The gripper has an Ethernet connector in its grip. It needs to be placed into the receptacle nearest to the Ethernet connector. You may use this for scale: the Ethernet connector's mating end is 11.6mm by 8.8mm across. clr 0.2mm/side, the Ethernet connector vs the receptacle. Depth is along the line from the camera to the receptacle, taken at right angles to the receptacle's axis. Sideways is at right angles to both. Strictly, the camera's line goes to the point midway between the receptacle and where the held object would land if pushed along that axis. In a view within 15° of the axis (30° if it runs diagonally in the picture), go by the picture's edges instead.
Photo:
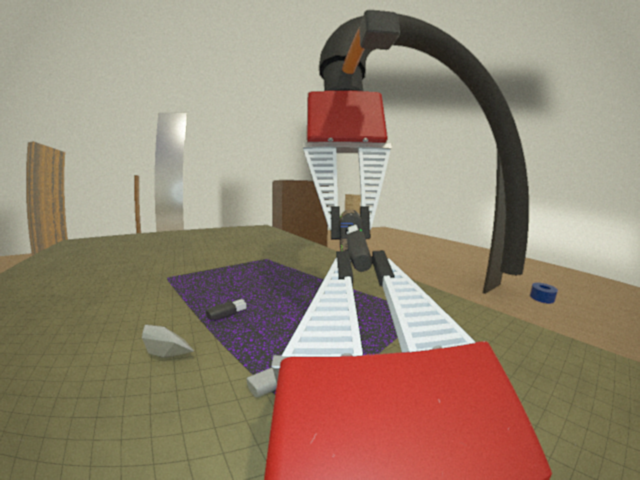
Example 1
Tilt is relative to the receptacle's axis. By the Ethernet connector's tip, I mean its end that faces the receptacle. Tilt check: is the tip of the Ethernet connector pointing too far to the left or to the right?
right
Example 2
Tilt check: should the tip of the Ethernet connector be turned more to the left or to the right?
left
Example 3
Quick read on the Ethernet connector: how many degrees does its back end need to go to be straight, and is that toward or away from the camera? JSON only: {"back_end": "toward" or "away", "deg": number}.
{"back_end": "toward", "deg": 6}
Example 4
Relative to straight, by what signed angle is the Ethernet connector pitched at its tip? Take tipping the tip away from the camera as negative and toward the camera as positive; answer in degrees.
+6°
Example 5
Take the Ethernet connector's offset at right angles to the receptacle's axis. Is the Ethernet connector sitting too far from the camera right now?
No
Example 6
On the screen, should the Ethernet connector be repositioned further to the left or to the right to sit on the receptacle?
It should be repositioned further to the left.
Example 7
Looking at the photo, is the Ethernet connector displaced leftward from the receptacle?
No
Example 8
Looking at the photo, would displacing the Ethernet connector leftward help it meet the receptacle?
Yes
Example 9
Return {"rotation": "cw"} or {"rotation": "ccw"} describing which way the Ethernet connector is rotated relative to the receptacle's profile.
{"rotation": "ccw"}
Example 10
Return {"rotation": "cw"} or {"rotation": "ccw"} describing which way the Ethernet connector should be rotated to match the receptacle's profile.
{"rotation": "cw"}
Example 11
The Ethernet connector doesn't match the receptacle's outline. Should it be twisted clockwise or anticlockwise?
clockwise
